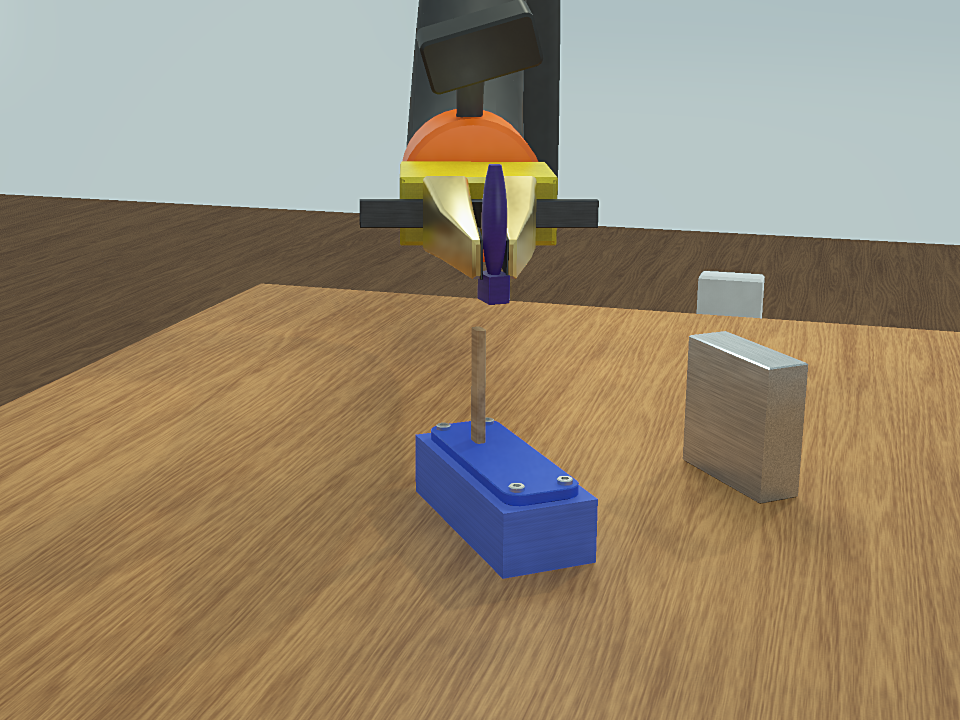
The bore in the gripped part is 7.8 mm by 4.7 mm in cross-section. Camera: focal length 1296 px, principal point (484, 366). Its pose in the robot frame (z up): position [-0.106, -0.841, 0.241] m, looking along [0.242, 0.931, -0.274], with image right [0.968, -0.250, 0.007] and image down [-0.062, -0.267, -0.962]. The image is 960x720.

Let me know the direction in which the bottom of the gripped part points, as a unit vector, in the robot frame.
[0.00, 0.00, -1.00]
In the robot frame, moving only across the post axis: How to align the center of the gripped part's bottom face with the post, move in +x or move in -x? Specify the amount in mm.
-x, 5.6 mm
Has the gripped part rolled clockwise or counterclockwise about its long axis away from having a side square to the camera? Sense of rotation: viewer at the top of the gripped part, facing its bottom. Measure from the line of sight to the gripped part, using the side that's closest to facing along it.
Counterclockwise
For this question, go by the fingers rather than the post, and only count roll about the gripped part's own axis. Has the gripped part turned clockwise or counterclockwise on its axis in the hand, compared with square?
Counterclockwise
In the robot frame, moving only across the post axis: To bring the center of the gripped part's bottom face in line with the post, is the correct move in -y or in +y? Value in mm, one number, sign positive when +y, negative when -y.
0.9
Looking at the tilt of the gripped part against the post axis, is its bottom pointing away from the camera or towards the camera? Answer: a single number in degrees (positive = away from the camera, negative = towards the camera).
0
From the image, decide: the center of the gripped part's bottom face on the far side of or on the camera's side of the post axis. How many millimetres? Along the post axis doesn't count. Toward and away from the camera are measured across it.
Far side, 0.5 mm
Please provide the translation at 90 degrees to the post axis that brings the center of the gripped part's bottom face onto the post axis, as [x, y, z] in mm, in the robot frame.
[-5.6, 0.9, 0.0]
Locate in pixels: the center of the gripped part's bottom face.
(493, 301)
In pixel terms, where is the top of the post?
(478, 328)
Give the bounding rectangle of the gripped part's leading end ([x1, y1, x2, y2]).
[477, 297, 510, 305]
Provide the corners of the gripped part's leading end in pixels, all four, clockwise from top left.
(477, 298), (497, 297), (510, 303), (489, 305)
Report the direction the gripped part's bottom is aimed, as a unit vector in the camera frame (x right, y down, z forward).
[-0.01, 0.96, 0.27]
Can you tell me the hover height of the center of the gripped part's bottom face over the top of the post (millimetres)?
11.0 mm
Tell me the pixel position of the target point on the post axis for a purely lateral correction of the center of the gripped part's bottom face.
(478, 301)
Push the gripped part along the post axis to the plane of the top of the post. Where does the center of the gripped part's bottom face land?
(493, 328)
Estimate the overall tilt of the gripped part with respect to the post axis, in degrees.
0 deg
